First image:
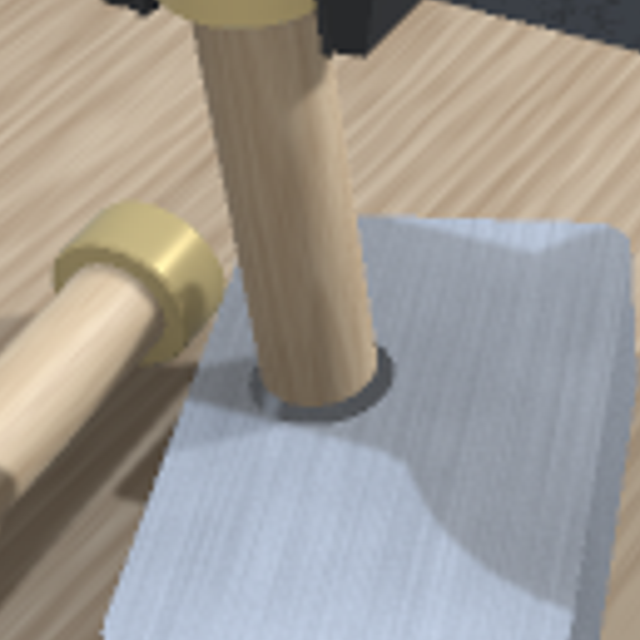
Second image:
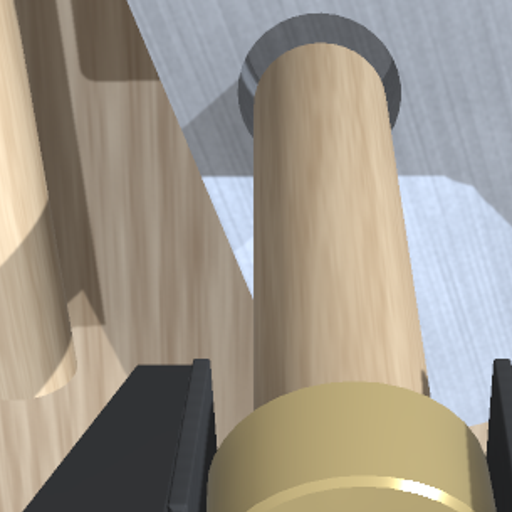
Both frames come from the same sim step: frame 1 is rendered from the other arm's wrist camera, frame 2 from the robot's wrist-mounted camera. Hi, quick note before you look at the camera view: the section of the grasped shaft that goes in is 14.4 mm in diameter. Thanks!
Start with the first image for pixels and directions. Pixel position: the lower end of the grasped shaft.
(319, 364)
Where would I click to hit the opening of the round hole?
(321, 377)
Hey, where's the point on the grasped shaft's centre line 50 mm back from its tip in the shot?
(264, 48)
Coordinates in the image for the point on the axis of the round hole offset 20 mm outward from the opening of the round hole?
(302, 252)
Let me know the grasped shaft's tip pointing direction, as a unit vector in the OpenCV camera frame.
[-0.05, 0.72, 0.69]
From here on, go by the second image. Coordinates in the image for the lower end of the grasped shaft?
(320, 106)
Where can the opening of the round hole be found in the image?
(319, 95)
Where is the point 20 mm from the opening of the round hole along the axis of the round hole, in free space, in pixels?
(317, 176)
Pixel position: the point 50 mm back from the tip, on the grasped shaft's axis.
(341, 399)
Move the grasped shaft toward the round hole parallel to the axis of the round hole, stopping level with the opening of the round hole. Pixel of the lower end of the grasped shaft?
(320, 98)
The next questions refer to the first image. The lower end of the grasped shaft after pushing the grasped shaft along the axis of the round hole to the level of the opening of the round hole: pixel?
(321, 379)
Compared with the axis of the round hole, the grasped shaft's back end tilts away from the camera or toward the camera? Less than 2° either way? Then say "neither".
toward
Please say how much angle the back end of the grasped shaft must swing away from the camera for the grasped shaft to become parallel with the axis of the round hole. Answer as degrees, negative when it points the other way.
5
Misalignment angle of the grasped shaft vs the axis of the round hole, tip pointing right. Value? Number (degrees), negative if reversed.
1
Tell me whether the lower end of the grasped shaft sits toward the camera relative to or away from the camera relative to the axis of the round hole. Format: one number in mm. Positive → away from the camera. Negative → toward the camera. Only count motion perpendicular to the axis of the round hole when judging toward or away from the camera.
-0.3
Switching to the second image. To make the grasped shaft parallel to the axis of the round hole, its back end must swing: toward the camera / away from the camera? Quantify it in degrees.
toward, 4°
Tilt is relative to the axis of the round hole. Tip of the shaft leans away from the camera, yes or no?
No
